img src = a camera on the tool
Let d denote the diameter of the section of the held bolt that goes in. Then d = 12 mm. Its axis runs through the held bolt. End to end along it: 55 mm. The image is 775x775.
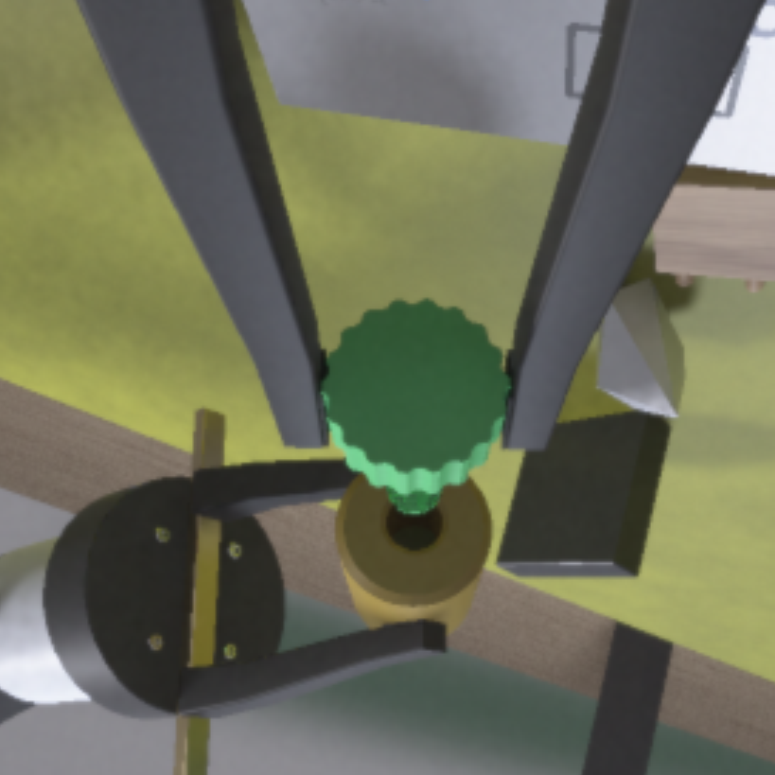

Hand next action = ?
It's lined up and straight, so push it straight in.
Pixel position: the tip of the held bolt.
(414, 487)
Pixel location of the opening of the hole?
(414, 521)
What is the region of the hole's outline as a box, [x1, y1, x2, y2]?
[385, 493, 443, 548]
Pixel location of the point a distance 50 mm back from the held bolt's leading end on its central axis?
(415, 396)
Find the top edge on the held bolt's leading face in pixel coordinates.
(414, 460)
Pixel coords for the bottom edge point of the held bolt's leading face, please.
(414, 513)
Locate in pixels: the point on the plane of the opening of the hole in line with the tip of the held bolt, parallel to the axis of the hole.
(414, 521)
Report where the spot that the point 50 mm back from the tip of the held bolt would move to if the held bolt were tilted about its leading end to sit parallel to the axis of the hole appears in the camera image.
(415, 396)
